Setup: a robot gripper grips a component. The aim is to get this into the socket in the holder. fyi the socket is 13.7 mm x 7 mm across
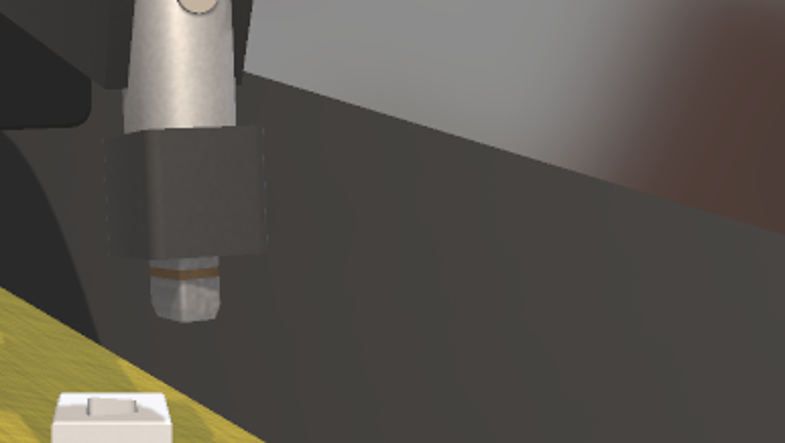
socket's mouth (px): (111, 406)
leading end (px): (187, 317)
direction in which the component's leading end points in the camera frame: [0.05, 0.99, 0.11]
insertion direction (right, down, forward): [0.00, 0.99, 0.12]
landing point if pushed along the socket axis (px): (187, 406)
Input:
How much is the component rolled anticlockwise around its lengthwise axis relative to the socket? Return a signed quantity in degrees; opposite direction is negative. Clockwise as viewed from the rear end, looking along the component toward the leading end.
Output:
16.2
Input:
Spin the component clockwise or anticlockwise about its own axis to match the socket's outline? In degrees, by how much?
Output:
16.2° clockwise
